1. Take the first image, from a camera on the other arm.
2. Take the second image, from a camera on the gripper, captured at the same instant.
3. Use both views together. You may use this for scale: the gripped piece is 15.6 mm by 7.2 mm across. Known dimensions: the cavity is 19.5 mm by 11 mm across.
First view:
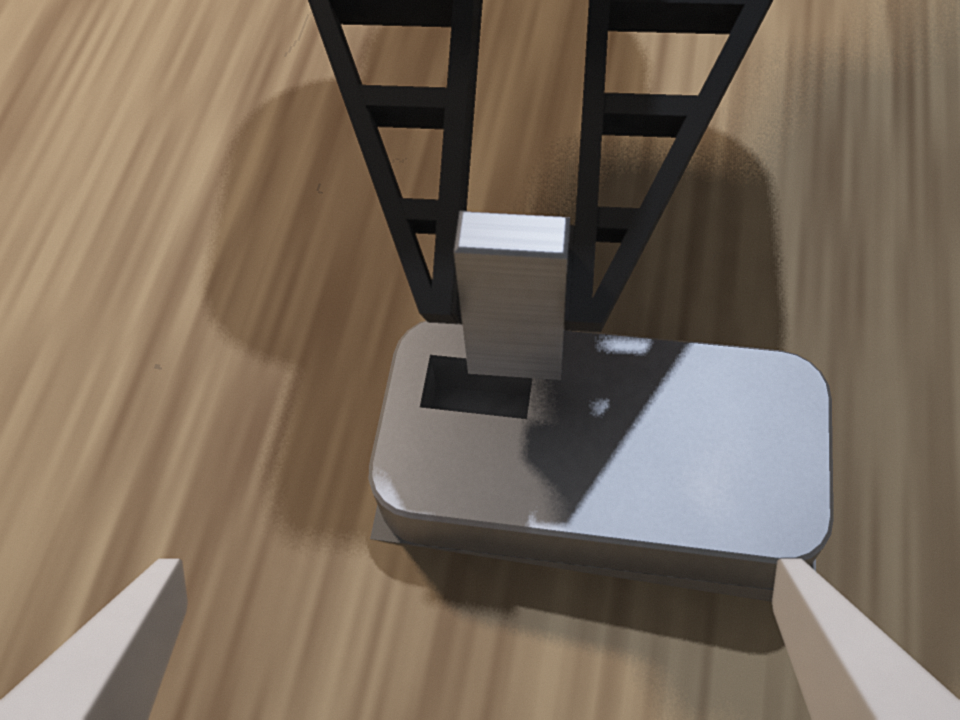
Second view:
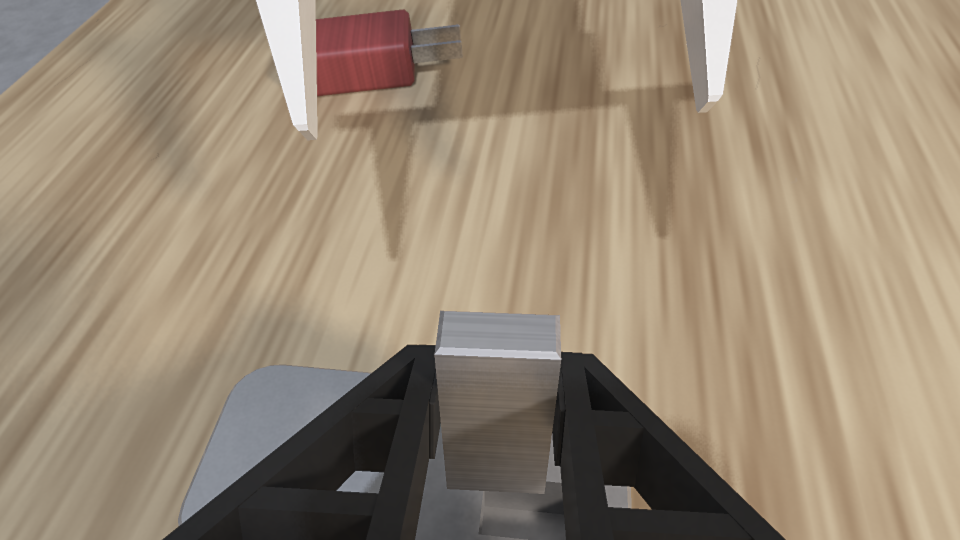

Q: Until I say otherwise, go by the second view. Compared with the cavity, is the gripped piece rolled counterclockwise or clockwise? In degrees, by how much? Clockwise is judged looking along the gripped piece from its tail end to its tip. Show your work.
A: Across its tip, its midline runs from (453, 470) to (540, 475)
Matched to the cavity, that would run from (453, 468) to (539, 477)
So it's rolled about 3° counterclockwise
Final answer: 3 degrees counterclockwise
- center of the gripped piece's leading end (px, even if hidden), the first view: (516, 360)
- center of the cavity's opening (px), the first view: (477, 386)
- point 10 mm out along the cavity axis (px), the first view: (473, 359)
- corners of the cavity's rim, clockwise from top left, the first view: (429, 354), (534, 365), (526, 419), (419, 407)
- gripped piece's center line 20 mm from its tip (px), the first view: (514, 297)
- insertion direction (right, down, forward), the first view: [0.06, 0.48, 0.87]
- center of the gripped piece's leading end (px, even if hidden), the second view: (496, 472)
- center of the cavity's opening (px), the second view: (536, 509)
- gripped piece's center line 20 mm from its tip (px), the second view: (497, 405)
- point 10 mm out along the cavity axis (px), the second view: (540, 482)
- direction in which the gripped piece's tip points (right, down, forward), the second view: [0.01, 0.70, 0.72]
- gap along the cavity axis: 11.6 mm
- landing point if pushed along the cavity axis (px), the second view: (494, 504)
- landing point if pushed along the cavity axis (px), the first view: (517, 391)

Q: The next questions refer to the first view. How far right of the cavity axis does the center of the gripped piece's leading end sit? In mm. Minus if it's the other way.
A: +7.2
